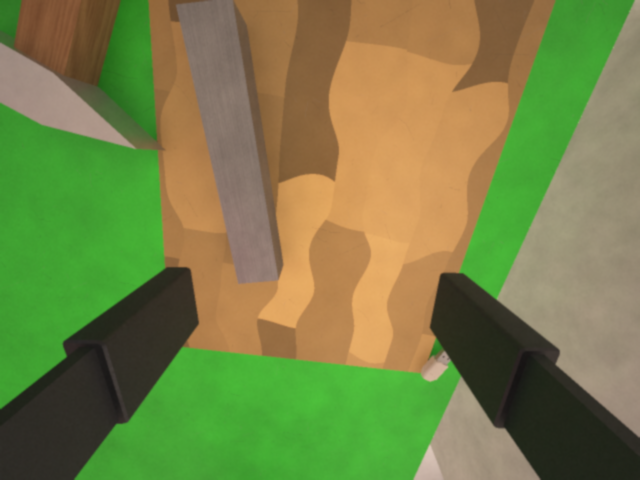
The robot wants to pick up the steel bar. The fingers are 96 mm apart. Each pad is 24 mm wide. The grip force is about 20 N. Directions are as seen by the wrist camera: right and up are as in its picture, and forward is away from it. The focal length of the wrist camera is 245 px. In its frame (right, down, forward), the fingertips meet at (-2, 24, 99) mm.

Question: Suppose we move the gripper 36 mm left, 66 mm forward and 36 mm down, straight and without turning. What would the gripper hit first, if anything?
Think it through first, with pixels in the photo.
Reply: Path of the gripper's tip: (315, 299) to (264, 329)
Height above the table: 104 mm to 52 mm
Nothing is in the way.
Answer: Nothing
